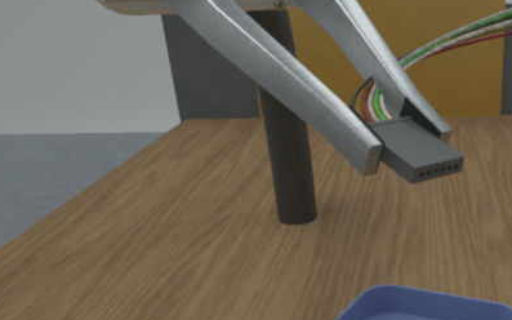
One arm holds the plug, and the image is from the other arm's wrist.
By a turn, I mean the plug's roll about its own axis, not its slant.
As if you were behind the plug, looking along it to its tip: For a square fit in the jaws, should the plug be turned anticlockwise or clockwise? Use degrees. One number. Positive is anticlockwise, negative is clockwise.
0
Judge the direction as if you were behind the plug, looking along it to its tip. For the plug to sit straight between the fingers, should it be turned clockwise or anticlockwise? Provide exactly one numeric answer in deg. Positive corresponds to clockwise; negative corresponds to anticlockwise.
0
